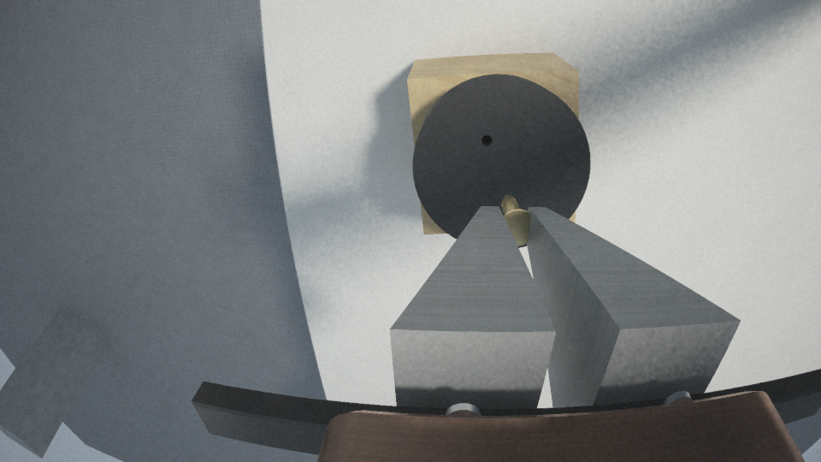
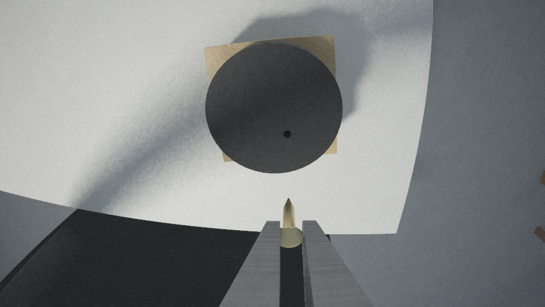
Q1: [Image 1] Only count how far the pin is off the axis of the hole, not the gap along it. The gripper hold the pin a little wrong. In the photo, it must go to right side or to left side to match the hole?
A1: Left side
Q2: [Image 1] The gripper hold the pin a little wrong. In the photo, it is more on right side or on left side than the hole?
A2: Right side
